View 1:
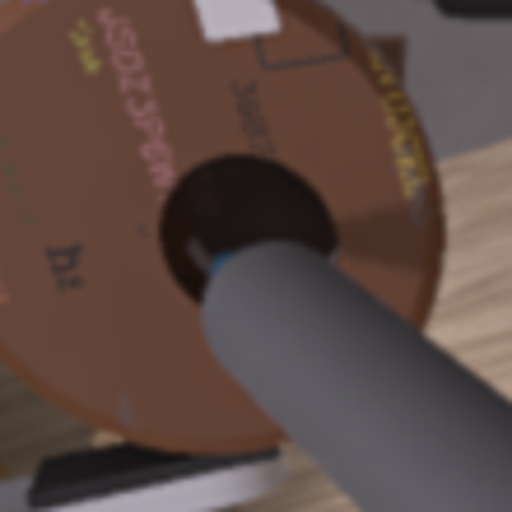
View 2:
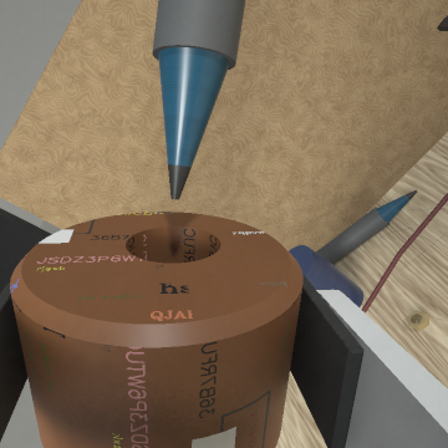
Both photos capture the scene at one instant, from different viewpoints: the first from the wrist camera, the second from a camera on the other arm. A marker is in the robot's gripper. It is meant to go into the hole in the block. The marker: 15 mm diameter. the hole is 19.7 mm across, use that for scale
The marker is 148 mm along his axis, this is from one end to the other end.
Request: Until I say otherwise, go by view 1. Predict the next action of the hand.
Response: Swing the marker's rear end 17° left and 6° toward the top of the picture, pivoting on its leading end. Shift the marker 2.8 mm right. Then guide it straight in.

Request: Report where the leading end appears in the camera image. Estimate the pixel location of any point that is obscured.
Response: (218, 260)

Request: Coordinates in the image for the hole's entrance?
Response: (250, 241)

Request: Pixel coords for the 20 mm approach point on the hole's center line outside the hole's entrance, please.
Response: (238, 265)

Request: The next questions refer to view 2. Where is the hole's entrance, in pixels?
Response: (173, 243)

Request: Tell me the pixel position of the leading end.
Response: (175, 199)

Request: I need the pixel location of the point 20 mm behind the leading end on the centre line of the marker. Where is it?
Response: (190, 87)

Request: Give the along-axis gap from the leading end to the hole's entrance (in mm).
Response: 10.1

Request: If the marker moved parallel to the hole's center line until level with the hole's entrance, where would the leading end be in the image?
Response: (175, 248)

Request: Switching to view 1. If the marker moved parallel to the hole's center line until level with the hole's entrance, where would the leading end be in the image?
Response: (225, 248)
